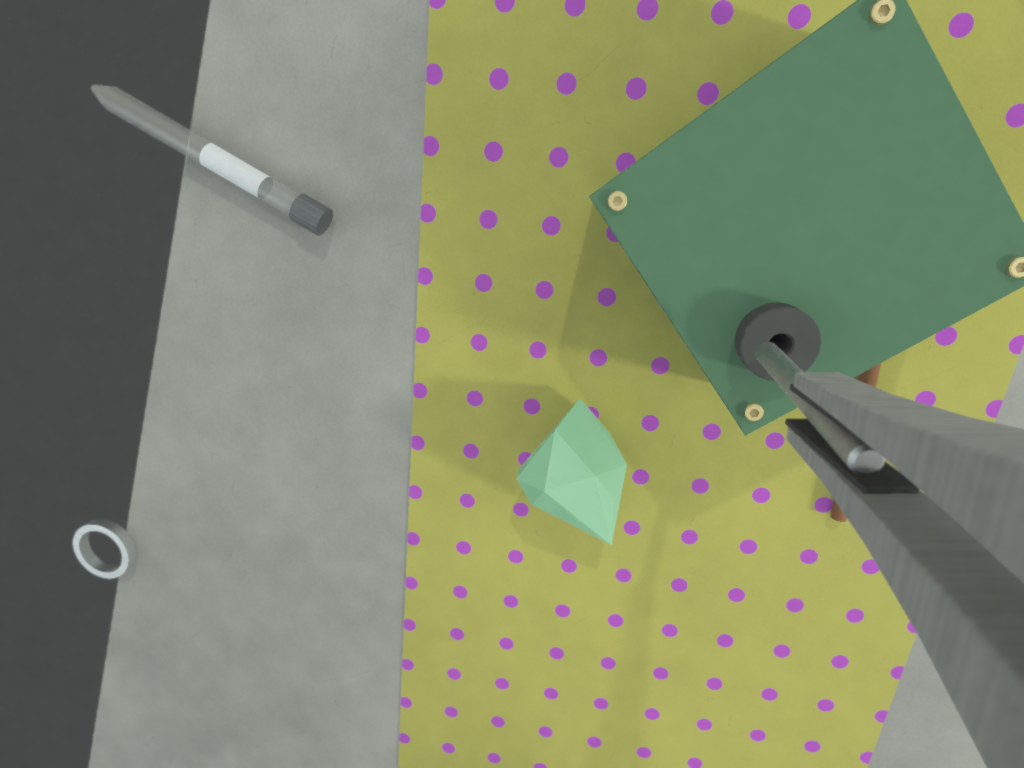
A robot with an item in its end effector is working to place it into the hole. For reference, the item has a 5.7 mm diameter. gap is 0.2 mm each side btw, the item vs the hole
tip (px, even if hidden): [765, 351]
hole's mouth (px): [780, 345]
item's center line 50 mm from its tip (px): [844, 436]
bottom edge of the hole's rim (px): [779, 356]
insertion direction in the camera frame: [0.16, -0.29, 0.94]
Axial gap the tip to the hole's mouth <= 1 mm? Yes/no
no
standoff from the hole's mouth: 4.8 mm
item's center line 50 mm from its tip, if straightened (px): [837, 420]
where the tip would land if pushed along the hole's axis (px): [761, 347]
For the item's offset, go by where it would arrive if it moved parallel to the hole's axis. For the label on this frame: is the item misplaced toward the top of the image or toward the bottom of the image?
Bottom
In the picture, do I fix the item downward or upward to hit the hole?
Fix it upward in the picture.
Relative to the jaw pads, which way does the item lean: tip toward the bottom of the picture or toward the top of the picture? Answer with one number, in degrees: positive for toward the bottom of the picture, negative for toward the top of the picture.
-2
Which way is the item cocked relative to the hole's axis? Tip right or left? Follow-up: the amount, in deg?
left, 2°
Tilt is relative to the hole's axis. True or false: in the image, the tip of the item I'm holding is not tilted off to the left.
False
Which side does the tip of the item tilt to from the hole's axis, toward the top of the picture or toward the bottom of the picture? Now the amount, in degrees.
up, 3°
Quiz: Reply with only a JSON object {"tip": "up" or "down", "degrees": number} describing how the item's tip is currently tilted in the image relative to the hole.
{"tip": "up", "degrees": 3}
